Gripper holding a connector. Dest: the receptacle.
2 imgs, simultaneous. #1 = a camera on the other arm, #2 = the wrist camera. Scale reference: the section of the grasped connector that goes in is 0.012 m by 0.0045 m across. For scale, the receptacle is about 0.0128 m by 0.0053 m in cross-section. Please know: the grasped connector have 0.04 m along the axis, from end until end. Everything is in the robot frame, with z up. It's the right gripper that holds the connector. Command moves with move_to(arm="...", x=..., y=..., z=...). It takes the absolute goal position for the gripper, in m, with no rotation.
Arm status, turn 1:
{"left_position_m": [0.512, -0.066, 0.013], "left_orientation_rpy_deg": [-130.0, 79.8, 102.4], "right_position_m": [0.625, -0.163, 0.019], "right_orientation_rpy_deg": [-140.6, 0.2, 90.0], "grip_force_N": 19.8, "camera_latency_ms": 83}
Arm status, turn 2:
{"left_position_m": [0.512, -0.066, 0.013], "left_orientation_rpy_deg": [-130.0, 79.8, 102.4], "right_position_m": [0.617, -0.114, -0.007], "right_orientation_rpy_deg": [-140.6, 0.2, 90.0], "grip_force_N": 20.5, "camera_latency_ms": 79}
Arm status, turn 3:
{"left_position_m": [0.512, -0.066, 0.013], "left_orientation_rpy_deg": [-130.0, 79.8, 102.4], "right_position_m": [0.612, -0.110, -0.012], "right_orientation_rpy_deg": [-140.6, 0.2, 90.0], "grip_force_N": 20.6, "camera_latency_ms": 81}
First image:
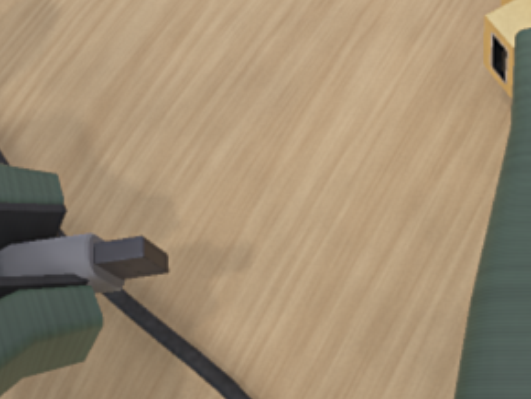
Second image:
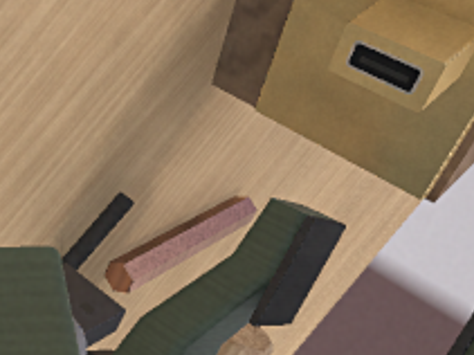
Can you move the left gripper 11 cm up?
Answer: move_to(arm="left", x=0.512, y=-0.066, z=0.123)
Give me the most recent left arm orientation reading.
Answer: [-130.0, 79.8, 102.4]
